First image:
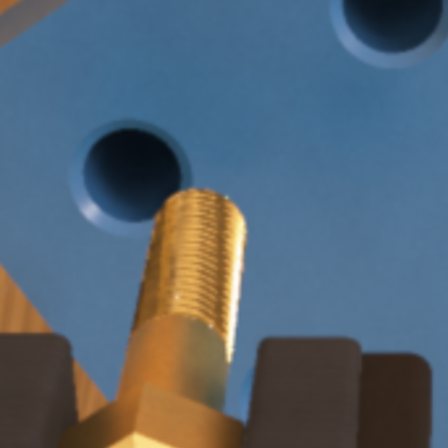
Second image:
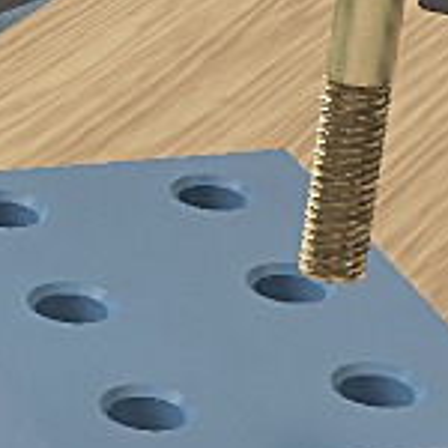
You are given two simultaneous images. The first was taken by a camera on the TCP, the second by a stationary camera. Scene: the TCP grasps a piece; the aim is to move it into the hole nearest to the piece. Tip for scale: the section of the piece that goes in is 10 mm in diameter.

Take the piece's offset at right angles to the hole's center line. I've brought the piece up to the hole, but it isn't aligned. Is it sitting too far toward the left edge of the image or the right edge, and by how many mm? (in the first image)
The right edge, 8.8 mm

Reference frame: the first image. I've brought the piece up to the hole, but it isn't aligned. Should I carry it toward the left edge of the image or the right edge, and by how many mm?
The left edge, 8.8 mm

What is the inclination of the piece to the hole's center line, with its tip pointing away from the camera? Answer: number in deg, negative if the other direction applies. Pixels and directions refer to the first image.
-5.6

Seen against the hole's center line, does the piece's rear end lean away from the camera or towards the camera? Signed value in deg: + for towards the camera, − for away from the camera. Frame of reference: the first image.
-5.6

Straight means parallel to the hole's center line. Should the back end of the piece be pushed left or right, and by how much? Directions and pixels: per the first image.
Left, 1.7°

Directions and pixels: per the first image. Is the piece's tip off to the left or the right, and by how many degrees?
The left, 1.7°
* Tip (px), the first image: (200, 229)
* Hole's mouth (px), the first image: (131, 179)
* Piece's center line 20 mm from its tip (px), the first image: (186, 312)
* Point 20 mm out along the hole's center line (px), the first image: (111, 234)
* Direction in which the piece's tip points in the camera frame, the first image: [-0.04, -0.48, 0.88]
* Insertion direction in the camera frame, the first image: [-0.04, -0.39, 0.92]
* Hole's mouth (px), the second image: (377, 384)
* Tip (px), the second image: (330, 272)
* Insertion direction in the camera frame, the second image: [-0.04, 0.88, 0.48]
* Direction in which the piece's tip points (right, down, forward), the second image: [-0.08, 0.92, 0.39]
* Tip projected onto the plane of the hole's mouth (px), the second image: (317, 371)
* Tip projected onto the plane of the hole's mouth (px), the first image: (210, 184)

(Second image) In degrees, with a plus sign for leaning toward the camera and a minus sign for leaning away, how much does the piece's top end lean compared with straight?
-5.8°
